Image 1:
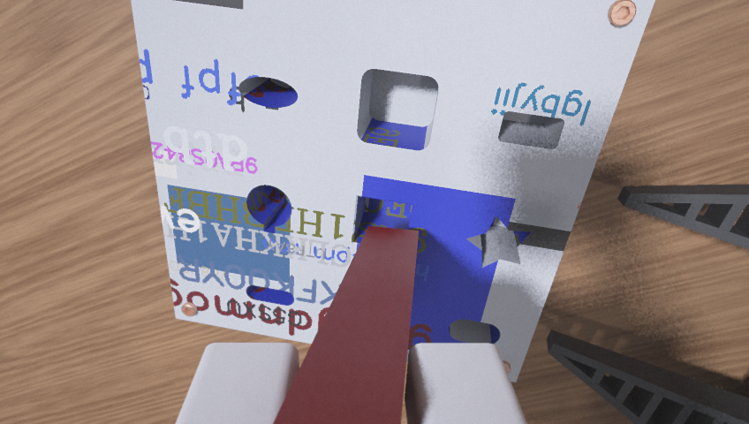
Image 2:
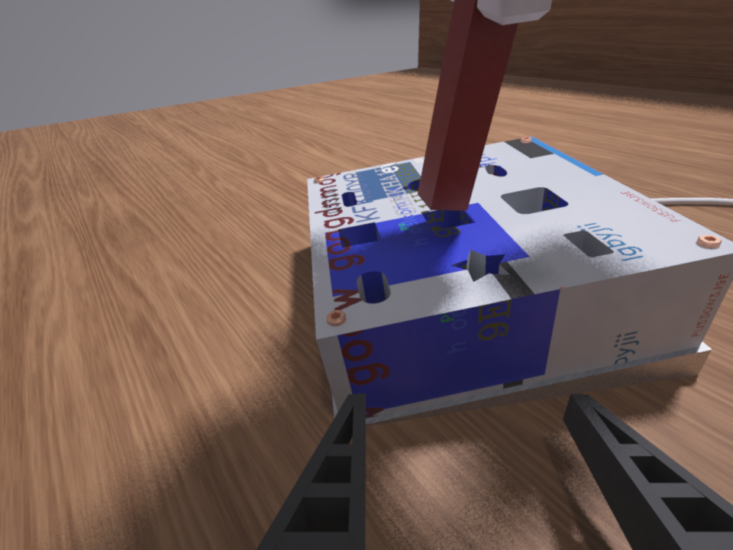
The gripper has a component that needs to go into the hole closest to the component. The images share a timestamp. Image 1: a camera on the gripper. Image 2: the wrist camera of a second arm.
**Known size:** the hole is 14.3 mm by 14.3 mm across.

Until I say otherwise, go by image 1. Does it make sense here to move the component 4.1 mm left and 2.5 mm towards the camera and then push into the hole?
Not yet. Swing the component's back end 14 deg away from the camera, pivoting on its leading end. Turn it 4 deg clockwise, as seen from its back end. Then make that move, and slide it straight in.
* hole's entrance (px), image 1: x=381, y=224
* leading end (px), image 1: x=391, y=252
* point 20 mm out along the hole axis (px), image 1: x=370, y=267
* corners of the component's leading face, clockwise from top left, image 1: x=368, y=225, x=418, y=230, x=414, y=277, x=365, y=272
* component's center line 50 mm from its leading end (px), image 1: x=364, y=357
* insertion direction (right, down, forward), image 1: [0.15, -0.48, 0.86]
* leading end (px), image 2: x=441, y=202
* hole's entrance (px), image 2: x=446, y=217
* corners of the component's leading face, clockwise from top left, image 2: x=417, y=194, x=451, y=195, x=467, y=210, x=430, y=209
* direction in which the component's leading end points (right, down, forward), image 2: [-0.11, 0.83, 0.54]
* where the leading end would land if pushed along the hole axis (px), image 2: x=442, y=223
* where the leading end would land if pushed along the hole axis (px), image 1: x=395, y=236
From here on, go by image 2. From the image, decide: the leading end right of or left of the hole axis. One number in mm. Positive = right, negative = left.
-1.5
